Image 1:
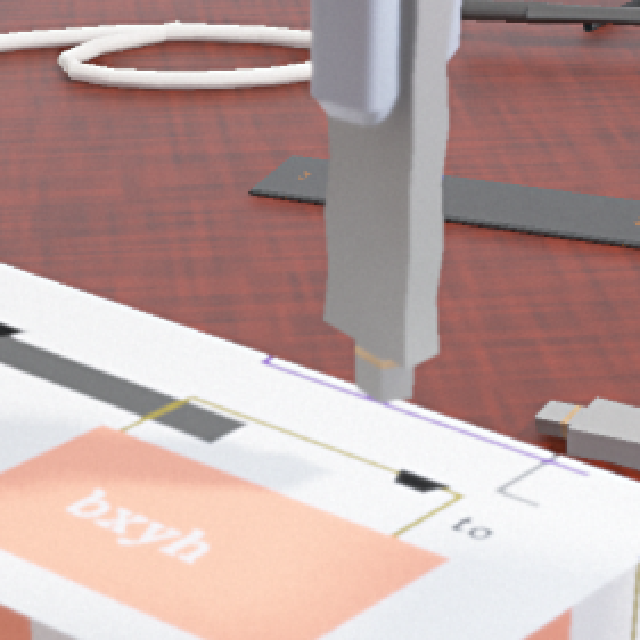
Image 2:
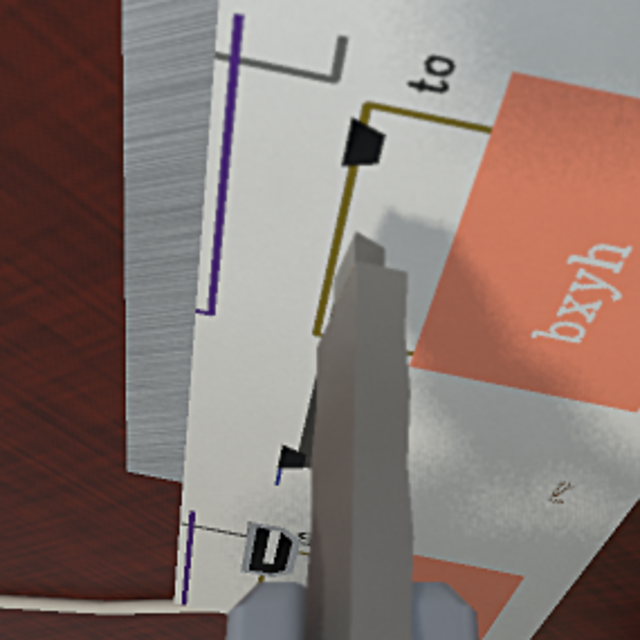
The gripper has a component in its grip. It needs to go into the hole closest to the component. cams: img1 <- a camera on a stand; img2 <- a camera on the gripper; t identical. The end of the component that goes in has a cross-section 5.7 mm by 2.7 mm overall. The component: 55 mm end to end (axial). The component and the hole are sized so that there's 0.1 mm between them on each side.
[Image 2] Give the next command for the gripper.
Tilt the component's rear end 7 degrees to the left and 6 degrees further from the camera, pivoting on its tip. Roll it 8 degrees anticlockwise, as seen from its rear end. Shift the component 1.4 mm to the left and 3.4 mm nearer to the camera. Then push it straight in.
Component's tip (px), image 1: x=379, y=391
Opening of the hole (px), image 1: x=417, y=482
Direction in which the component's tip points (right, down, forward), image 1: [0.01, 0.79, 0.62]
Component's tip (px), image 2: x=361, y=257
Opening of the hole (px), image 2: x=364, y=146
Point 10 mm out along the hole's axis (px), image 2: x=346, y=240
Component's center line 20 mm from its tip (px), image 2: x=358, y=473
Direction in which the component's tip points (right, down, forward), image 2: [0.02, -0.73, 0.68]
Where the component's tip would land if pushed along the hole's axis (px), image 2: x=375, y=177
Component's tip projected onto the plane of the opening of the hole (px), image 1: x=377, y=477
